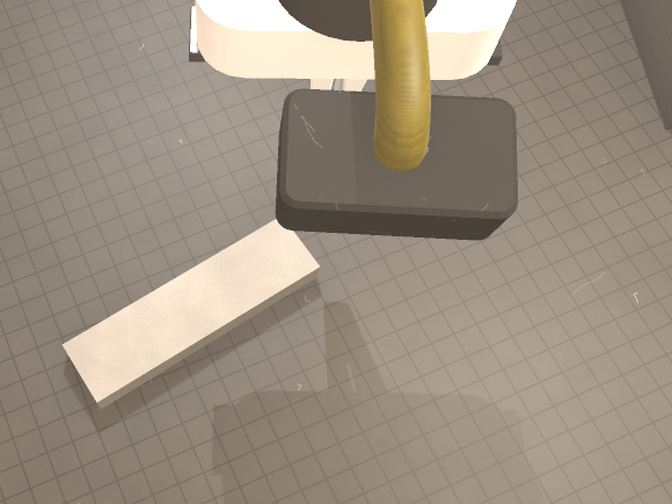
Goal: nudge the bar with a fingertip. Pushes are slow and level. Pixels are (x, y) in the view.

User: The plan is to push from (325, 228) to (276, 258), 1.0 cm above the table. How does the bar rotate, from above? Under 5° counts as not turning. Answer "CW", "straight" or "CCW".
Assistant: straight
